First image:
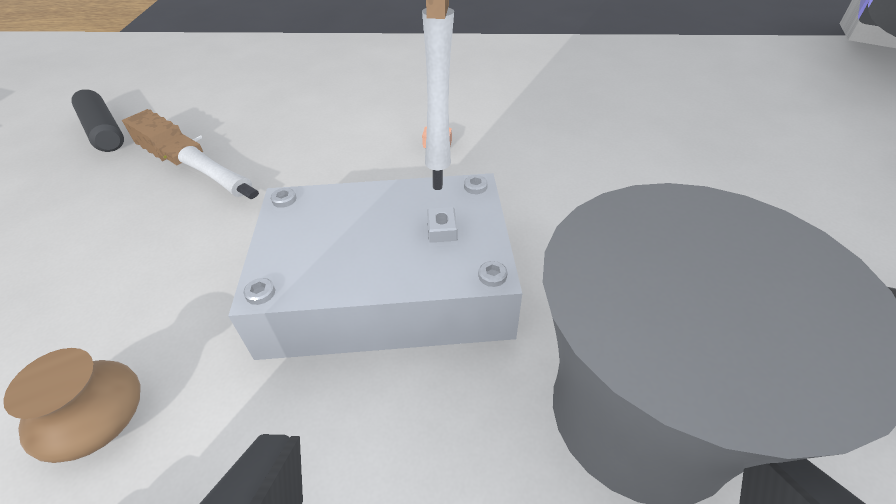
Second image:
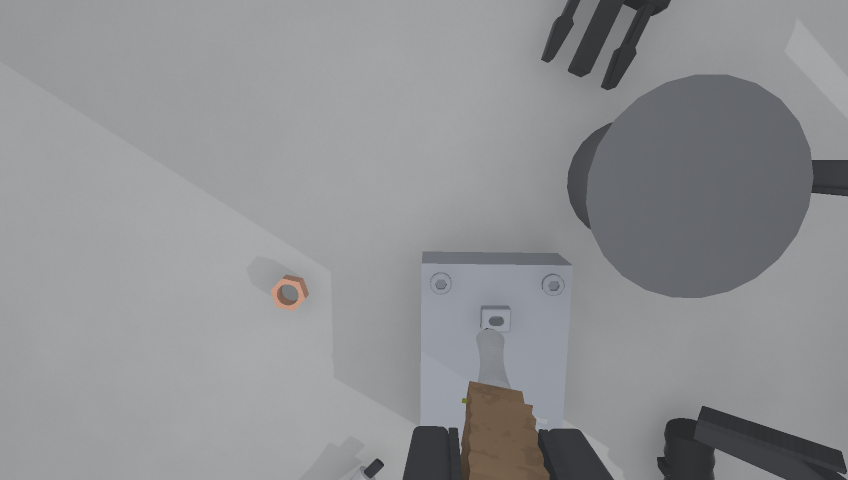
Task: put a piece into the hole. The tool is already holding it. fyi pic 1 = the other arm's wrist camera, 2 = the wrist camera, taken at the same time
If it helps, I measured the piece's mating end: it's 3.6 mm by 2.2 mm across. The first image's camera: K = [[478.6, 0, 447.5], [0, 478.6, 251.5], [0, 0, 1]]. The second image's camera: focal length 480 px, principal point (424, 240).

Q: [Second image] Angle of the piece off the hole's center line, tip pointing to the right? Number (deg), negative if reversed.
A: 4
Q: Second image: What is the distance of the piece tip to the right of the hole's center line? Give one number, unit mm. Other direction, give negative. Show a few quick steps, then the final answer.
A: Tip at (489, 332), hole at (496, 321)
Gap along the axis ≈ 7.3 mm
Pushed straight in, it lands at (486, 322)
Its miss has a component of 9.9 px to the left
Scale that way ≈ 3.59 px/mm
Offset = 9.9 / 3.59 = 2.8 mm
Answer: -2.8
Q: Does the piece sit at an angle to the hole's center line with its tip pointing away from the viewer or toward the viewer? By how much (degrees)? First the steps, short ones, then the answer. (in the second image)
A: If it were straight, the piece would be seen about 22° from end-on
It's seen about 18° from end-on
Its tail end leans 22 - 18 = 4° toward the viewer, so its tip points away from the viewer
Answer: Away, 4°
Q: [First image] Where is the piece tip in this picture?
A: (437, 186)
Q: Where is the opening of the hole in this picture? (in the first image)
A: (441, 218)
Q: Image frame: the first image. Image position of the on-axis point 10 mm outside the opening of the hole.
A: (440, 183)
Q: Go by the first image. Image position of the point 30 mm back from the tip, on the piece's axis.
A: (438, 49)
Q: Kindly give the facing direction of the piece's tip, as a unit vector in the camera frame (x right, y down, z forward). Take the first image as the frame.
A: [-0.02, 0.77, 0.64]
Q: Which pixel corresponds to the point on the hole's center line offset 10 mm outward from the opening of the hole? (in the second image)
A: (501, 334)
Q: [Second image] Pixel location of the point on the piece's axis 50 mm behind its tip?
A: (496, 431)
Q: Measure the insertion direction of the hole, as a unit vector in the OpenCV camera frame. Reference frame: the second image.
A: [0.02, -0.18, 0.98]
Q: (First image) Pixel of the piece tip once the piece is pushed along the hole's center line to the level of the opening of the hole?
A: (439, 210)
